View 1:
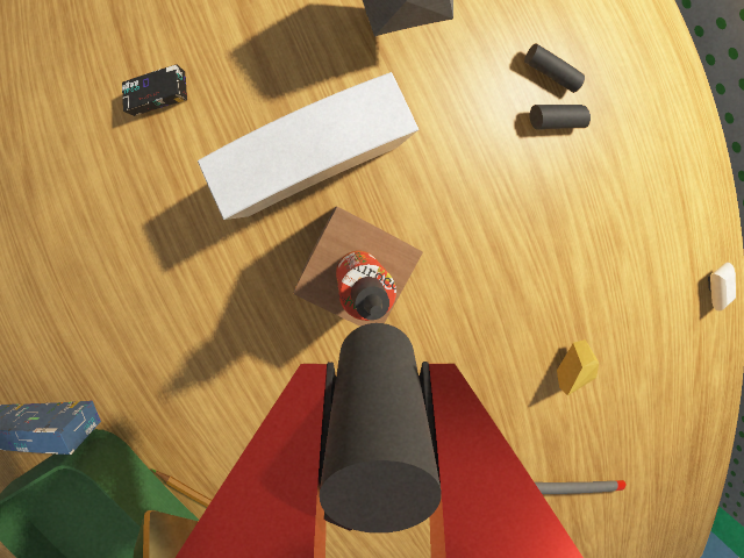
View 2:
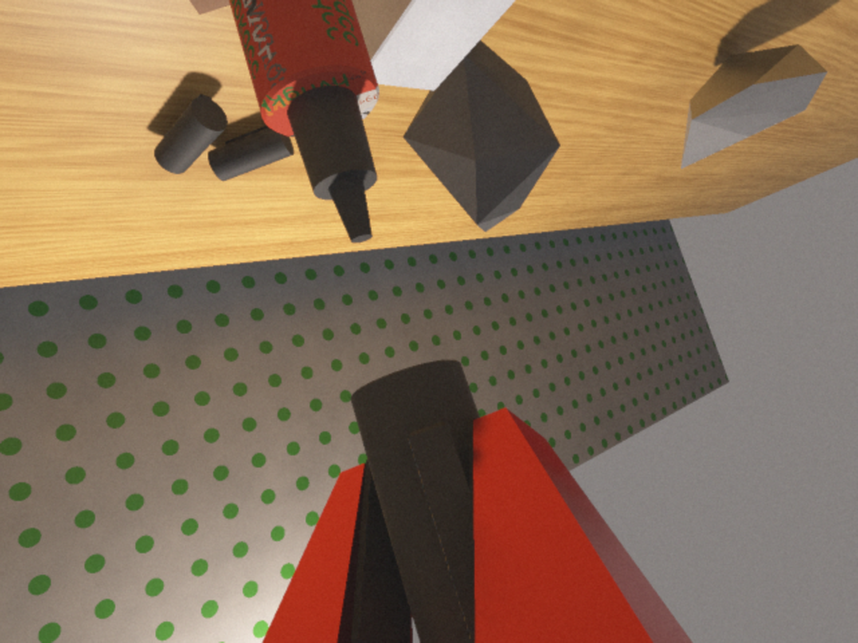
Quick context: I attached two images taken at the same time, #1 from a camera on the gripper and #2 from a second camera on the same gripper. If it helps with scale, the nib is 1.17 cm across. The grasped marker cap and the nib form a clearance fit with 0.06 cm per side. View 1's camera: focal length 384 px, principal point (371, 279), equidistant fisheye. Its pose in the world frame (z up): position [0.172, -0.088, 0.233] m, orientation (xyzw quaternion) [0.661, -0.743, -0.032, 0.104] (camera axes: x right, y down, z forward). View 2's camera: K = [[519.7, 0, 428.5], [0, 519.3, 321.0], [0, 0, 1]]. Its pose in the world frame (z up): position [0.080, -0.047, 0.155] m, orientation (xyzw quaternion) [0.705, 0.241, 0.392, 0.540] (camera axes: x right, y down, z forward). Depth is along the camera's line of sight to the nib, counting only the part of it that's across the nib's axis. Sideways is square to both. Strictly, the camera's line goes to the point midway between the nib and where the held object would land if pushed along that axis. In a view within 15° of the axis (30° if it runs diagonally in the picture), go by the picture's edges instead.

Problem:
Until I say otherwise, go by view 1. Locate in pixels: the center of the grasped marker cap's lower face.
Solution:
(376, 355)
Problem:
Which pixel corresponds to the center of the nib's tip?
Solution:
(376, 311)
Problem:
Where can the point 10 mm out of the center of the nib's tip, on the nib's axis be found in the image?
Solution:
(381, 322)
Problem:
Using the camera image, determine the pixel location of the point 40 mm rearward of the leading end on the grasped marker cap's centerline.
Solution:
(380, 496)
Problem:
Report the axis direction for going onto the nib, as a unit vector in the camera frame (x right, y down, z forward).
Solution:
[-0.11, -0.19, 0.98]
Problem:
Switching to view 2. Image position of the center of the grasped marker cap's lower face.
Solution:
(405, 380)
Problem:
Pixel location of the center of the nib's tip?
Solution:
(361, 239)
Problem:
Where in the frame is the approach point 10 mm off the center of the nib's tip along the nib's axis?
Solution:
(379, 298)
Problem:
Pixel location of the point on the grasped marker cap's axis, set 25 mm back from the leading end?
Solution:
(463, 559)
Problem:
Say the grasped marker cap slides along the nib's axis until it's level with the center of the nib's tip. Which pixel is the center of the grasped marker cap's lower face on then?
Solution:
(360, 229)
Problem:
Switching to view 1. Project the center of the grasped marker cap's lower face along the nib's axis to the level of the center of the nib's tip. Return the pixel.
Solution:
(366, 324)
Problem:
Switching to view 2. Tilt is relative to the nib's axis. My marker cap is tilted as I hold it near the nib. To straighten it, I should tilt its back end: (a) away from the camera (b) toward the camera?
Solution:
a
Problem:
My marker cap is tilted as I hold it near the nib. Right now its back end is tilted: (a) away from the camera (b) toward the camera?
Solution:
b
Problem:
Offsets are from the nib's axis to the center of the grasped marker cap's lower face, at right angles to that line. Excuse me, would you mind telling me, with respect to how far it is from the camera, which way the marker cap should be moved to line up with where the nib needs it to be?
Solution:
Farther from the camera
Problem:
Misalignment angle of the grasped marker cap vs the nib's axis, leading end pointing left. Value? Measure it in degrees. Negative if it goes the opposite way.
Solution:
1
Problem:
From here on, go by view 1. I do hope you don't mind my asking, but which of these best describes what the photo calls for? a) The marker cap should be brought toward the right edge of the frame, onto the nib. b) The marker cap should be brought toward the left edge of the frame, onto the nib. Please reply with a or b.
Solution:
a
